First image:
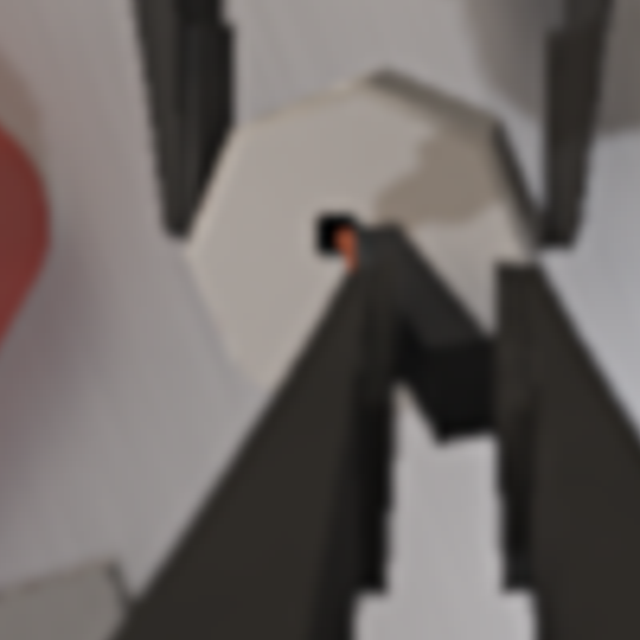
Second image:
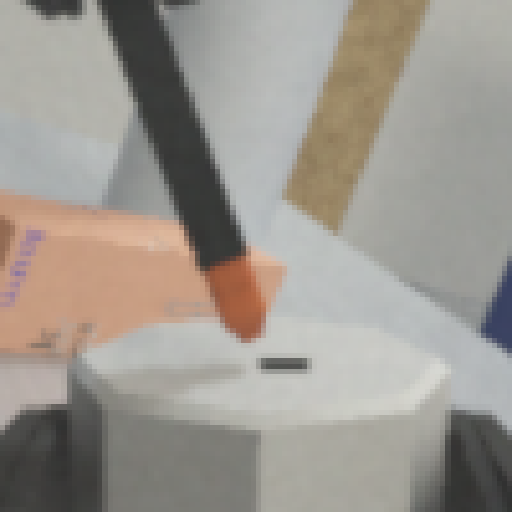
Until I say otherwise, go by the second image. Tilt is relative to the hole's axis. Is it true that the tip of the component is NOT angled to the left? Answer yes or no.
yes

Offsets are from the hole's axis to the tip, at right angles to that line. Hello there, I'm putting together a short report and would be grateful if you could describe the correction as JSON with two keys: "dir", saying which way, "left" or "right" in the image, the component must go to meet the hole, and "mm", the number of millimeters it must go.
{"dir": "right", "mm": 3.3}
